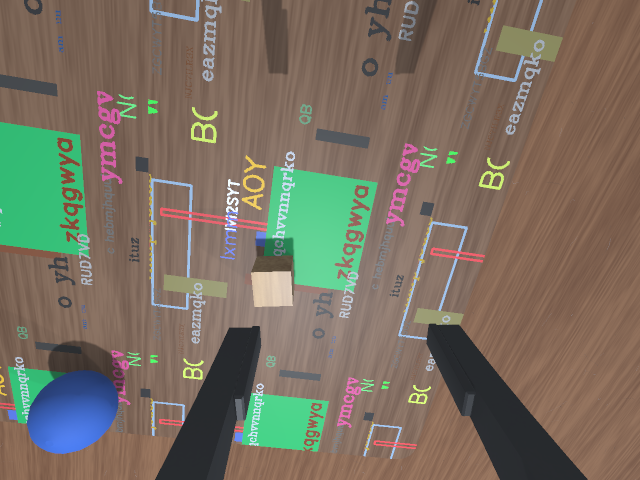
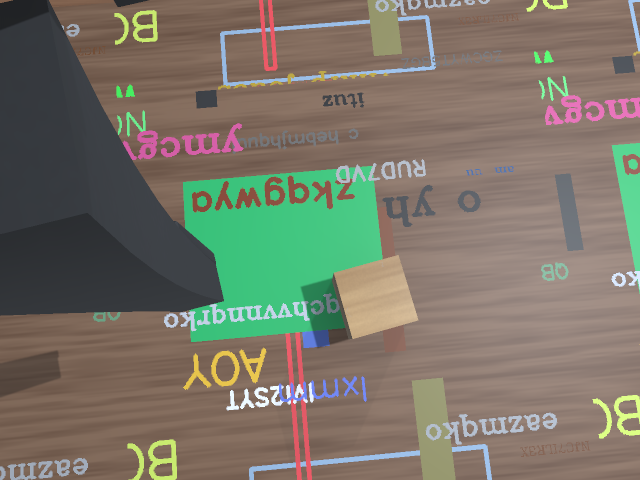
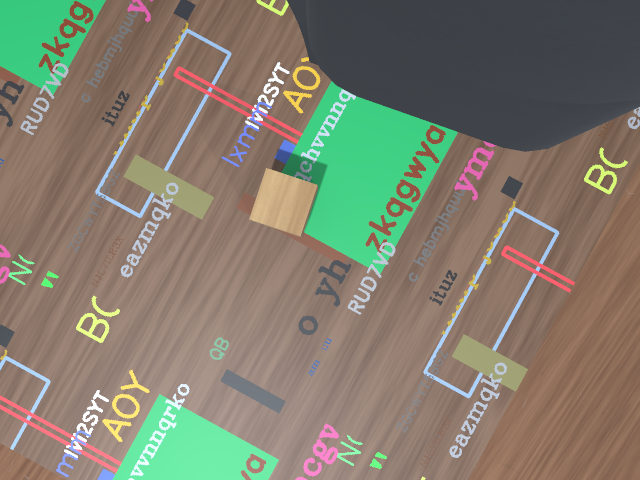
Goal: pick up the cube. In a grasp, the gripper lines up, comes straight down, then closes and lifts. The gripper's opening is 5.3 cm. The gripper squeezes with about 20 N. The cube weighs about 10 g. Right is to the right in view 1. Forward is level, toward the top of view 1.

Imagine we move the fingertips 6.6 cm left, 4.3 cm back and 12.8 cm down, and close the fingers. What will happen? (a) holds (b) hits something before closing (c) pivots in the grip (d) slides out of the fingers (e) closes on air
b

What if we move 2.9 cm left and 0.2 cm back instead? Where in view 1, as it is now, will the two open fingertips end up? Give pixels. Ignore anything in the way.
[169, 342] and [336, 340]

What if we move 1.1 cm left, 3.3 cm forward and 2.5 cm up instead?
[184, 279] and [428, 276]

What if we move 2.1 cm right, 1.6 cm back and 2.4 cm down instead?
[324, 332] and [455, 330]

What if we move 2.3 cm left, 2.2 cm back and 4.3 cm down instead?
[226, 318] and [343, 317]

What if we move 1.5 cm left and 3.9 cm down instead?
[238, 279] and [364, 278]

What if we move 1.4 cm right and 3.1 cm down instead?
[306, 287] and [437, 286]

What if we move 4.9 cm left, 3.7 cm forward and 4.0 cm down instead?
[141, 191] and [279, 191]
